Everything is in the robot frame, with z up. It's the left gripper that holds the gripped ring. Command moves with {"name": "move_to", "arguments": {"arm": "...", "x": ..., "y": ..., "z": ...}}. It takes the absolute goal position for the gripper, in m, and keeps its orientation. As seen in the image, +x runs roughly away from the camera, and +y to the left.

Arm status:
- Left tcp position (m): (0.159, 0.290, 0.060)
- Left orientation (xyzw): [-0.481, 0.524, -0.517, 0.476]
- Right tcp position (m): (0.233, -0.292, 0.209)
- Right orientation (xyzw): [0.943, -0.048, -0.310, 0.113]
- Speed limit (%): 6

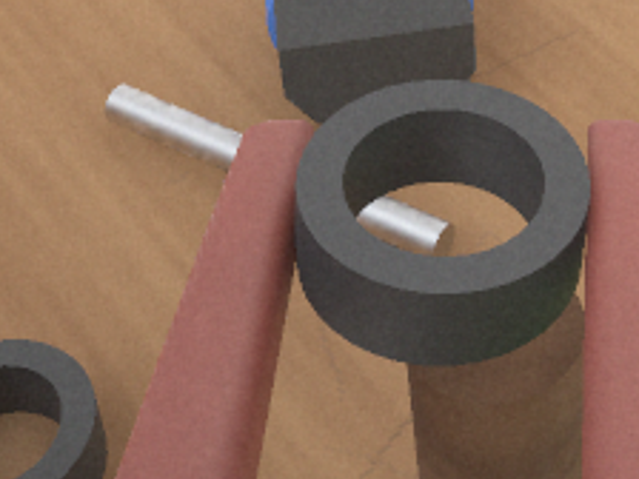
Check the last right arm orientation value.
[0.943, -0.048, -0.310, 0.113]
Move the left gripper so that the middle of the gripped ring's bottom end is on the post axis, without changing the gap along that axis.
{"name": "move_to", "arguments": {"arm": "left", "x": 0.158, "y": 0.286, "z": 0.060}}
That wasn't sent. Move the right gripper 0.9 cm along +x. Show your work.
Now at (0.233, -0.292, 0.209)
Move by (0.009, 0.000, 0.000)
x: 0.233 + 0.009 = 0.242
y: -0.292 + 0.000 = -0.292
z: 0.209 + 0.000 = 0.209
Answer: {"name": "move_to", "arguments": {"arm": "right", "x": 0.242, "y": -0.292, "z": 0.209}}
